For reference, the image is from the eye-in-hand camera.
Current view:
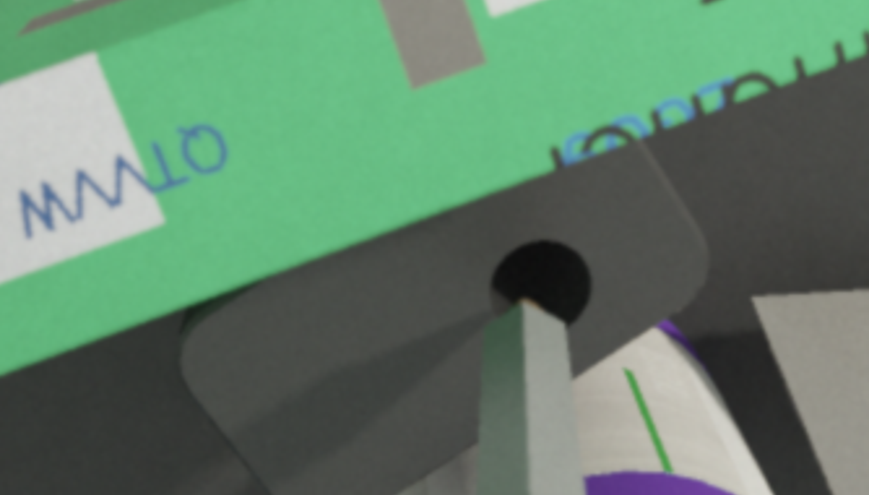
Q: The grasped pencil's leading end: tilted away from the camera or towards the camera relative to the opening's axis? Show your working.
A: Leading end at (523, 301)
30 mm back along its center line: (528, 423)
If it were straight, that would be at (571, 470)
The difference has a component of 54.4 px towards the camera
At about 10.18 px/mm, that's 54.4 / 10.18 = 5.3 mm
Its back end leans asin(5.3 / 30) = 10° that way, so its leading end points away from the camera
Answer: Away
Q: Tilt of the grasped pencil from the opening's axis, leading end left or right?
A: Right
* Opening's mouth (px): (540, 288)
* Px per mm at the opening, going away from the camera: 8.1
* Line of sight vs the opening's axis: 29 deg
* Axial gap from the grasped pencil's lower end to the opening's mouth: 2.4 mm
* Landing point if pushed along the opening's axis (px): (520, 291)
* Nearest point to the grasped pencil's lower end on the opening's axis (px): (544, 298)
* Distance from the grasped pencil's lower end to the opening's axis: 2.3 mm
